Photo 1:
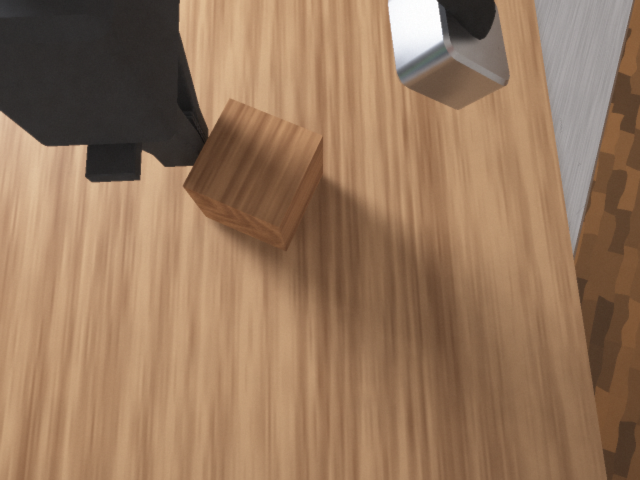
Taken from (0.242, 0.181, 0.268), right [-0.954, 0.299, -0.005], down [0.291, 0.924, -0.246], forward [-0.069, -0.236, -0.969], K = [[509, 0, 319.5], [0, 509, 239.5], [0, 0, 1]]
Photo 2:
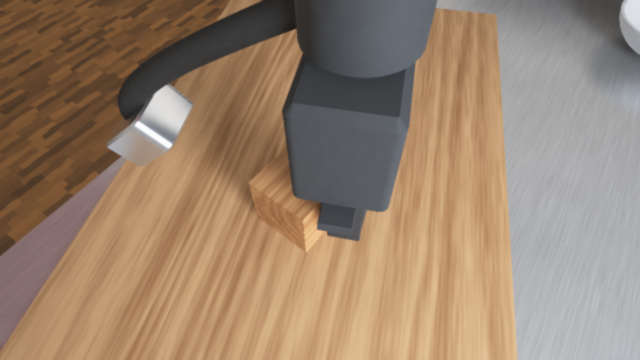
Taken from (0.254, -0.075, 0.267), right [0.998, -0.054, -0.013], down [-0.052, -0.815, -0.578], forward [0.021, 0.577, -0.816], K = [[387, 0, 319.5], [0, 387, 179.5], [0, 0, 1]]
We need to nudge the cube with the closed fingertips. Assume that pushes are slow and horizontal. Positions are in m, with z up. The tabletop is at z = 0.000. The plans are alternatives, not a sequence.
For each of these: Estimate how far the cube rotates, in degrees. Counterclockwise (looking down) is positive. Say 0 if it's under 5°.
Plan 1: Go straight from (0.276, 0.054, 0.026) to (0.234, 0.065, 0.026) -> -27
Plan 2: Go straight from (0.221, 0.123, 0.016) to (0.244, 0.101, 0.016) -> -16
